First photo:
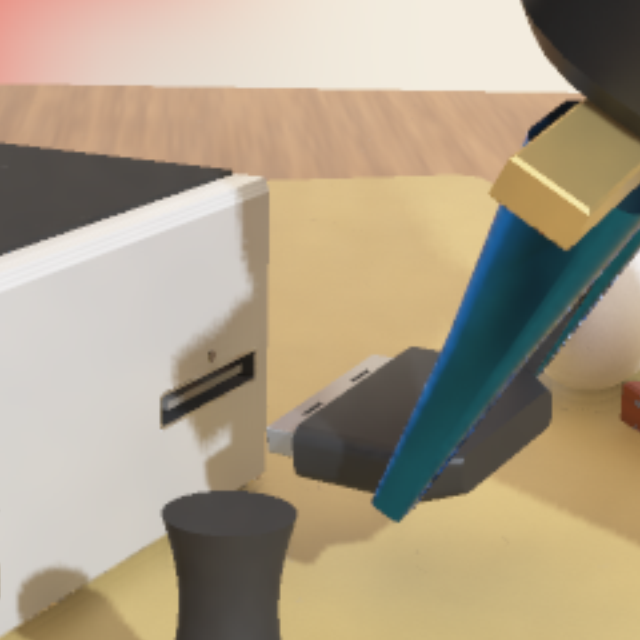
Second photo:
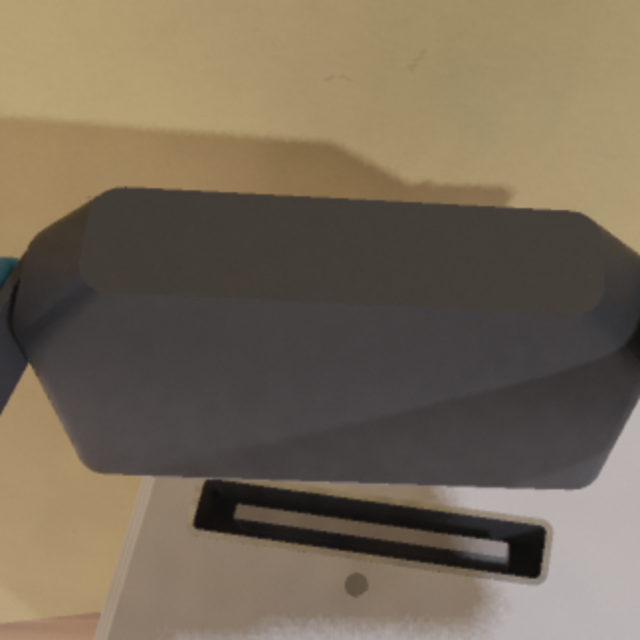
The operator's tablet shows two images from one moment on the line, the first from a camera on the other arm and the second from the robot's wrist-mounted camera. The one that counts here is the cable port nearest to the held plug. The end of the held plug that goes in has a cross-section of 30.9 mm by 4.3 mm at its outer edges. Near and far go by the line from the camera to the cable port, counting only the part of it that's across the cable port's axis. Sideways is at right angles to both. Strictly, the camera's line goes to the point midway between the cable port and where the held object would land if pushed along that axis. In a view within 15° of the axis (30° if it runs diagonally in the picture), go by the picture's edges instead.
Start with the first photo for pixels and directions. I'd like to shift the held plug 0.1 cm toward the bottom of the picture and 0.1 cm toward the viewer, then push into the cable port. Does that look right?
Not yet. That move goes the wrong way. Swing the held plug's rear end 2° toward the top of the picture and 7° away from the viewer, pivoting on its leading end. Roll it 9° clockwise, as seen from its rear end. Shift the held plug 0.1 cm toward the bottom of the picture and 0.1 cm away from the viewer. Then slide it straight in.
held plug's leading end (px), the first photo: (321, 401)
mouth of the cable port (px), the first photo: (210, 387)
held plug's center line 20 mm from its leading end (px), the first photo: (433, 424)
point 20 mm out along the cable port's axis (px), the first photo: (323, 405)
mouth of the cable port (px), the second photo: (368, 527)
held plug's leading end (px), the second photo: (345, 456)
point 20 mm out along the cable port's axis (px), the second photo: (339, 445)
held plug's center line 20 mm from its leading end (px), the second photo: (346, 348)
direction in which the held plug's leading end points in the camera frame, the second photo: [-0.11, 0.49, 0.86]
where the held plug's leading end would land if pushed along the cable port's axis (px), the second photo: (373, 537)
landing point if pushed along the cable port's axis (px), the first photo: (208, 383)

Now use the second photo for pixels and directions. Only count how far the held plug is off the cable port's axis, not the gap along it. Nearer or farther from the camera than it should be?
nearer
